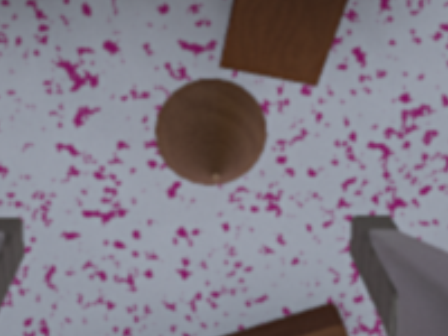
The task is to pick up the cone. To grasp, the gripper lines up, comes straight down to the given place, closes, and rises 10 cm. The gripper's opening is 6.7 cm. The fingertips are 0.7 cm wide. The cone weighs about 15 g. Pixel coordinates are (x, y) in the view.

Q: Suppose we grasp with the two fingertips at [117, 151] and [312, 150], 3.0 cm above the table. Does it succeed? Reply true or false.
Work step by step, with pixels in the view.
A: Way in: clear.
The fingers overlap it by 1.7 cm from their tips.
Width at the pads: 1.5 cm
Once gripped, the pads press on it about 25° from head-on.
Weight: about 15 g
Center of mass: [212, 142], 0.3 cm horizontally from the middle of where it's gripped
The pads can hold that.
Answer: true
